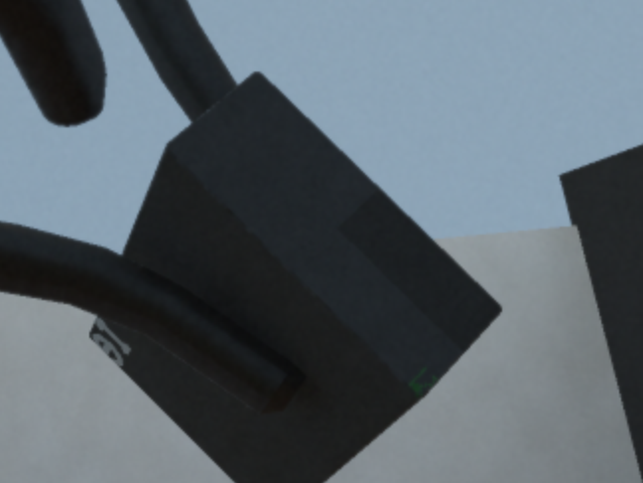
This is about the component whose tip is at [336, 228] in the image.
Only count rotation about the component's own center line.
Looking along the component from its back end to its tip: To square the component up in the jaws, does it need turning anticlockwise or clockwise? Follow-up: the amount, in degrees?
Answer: Clockwise, 10°
